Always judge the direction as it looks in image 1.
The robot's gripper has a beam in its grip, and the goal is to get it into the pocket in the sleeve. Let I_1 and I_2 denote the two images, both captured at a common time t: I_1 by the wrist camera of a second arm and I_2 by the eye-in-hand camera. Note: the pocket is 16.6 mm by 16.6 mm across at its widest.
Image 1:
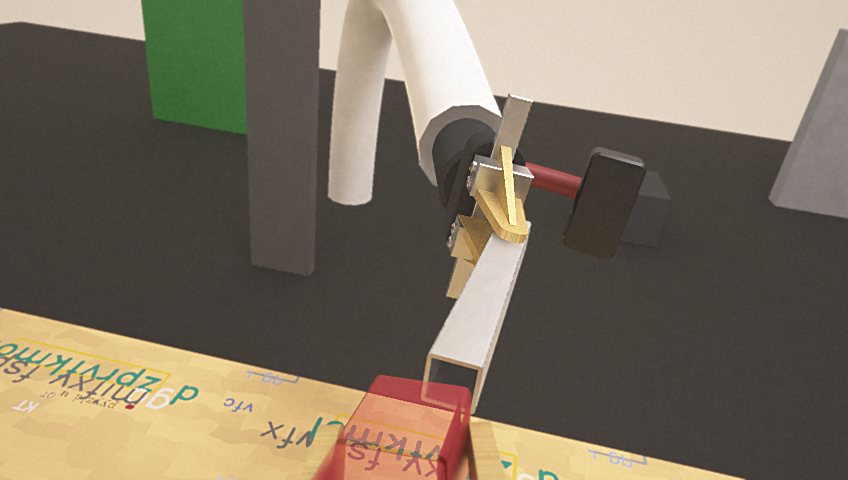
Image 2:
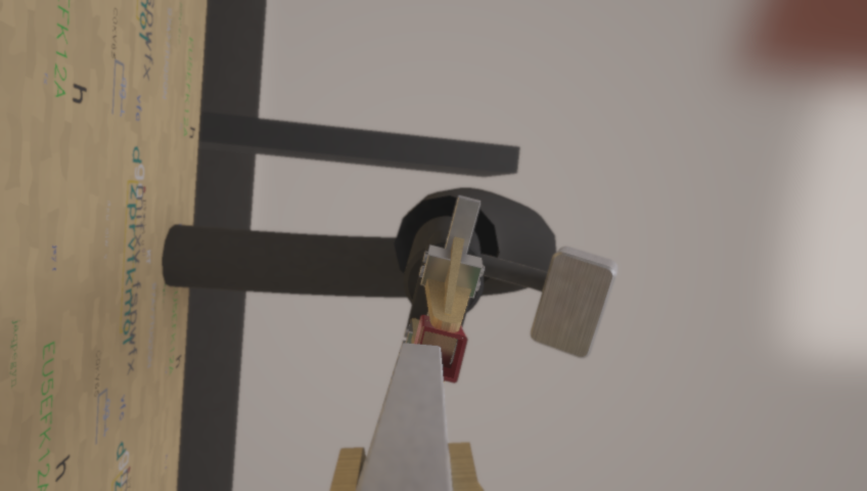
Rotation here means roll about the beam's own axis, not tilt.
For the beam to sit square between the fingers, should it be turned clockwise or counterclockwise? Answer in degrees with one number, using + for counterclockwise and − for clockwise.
-7
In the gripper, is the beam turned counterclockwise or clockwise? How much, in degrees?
7° counterclockwise
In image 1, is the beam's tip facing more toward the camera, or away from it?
toward
